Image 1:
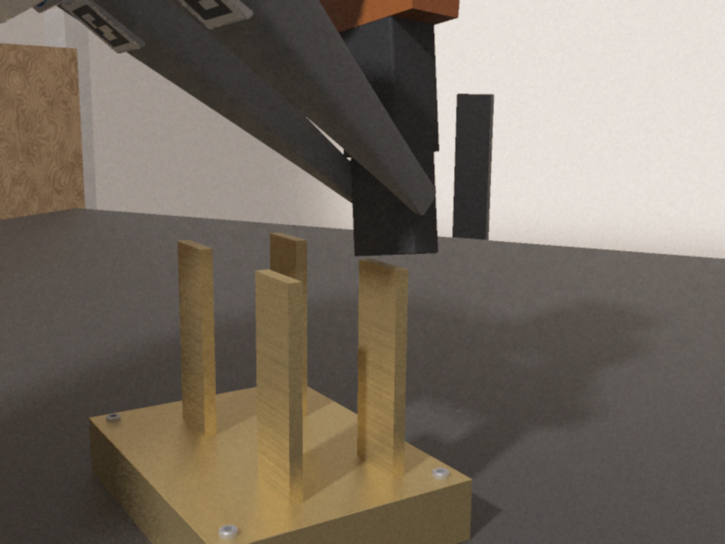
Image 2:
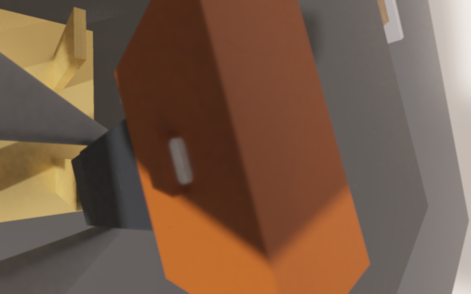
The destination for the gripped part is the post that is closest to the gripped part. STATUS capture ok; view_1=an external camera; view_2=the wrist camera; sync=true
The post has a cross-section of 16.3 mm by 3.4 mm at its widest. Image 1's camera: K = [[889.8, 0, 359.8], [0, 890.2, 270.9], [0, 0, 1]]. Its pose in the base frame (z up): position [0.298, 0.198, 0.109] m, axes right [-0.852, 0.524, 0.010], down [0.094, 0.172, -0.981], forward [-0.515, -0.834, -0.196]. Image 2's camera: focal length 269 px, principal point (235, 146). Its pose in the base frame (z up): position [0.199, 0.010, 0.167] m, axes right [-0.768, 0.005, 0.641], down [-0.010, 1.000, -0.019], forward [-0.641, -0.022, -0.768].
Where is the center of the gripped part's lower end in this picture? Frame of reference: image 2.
(92, 189)

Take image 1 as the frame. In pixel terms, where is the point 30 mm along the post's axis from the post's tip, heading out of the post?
(384, 139)

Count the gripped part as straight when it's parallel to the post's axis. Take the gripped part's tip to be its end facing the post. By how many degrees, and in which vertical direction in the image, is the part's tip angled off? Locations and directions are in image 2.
10° down

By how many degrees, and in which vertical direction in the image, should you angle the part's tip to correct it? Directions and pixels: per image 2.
10° up

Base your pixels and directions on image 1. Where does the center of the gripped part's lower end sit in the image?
(395, 254)

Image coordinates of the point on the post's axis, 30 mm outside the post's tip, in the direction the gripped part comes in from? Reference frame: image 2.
(107, 196)

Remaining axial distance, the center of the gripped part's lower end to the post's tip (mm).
2 mm

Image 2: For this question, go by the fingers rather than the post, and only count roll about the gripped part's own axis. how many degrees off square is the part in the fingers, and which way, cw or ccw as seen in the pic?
9° ccw

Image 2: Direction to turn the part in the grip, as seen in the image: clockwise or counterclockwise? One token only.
clockwise

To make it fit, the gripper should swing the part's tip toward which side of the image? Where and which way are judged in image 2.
Right

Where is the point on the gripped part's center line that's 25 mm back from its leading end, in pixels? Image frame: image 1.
(391, 151)

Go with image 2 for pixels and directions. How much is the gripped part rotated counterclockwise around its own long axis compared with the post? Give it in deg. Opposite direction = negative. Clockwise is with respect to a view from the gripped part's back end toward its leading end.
9

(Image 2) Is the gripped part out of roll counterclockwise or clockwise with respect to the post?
counterclockwise

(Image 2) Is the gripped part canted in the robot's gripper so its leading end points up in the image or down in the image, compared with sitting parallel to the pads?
down

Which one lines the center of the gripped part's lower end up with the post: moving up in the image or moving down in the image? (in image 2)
up

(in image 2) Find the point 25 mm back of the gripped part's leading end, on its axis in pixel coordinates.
(120, 181)

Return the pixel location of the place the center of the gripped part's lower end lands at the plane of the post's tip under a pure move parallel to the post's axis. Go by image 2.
(91, 188)

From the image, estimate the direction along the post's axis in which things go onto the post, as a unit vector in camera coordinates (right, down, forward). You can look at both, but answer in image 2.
[-0.64, 0.02, 0.77]

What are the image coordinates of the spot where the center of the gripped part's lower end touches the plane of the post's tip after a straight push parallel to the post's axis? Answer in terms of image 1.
(395, 264)

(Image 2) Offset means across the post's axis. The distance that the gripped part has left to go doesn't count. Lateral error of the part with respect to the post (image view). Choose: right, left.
Right

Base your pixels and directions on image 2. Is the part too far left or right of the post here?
right

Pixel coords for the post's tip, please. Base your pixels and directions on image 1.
(383, 264)

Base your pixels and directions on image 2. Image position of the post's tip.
(82, 184)
